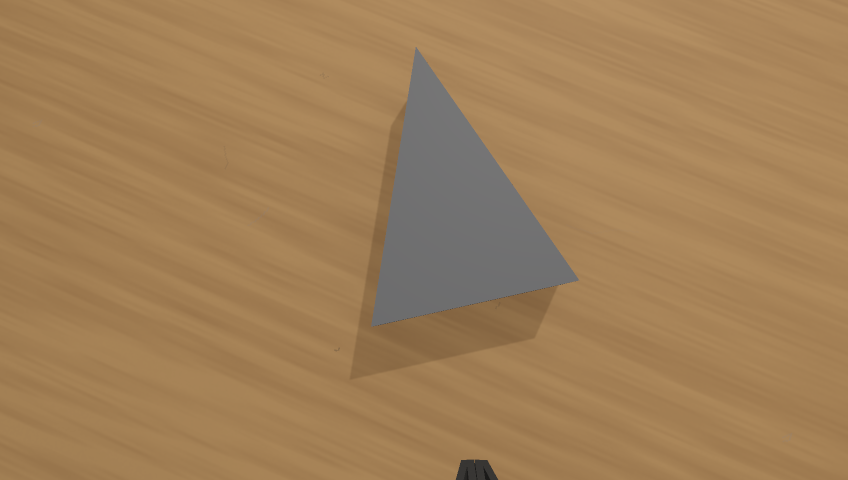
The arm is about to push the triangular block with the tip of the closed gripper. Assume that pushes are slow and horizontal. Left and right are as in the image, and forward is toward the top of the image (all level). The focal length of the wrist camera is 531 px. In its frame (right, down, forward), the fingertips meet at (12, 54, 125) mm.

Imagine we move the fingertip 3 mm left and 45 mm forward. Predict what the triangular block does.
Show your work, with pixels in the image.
The push goes from (474, 469) to (457, 276).
In the image, it goes mostly up.
The center of mass is at (452, 221).
The push's line passes through the center of mass.
Pushing up, through the center of mass, slides it with almost no turn.
Answer: It slides along with almost no turn.

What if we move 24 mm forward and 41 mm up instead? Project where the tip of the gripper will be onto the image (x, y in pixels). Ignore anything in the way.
(492, 387)
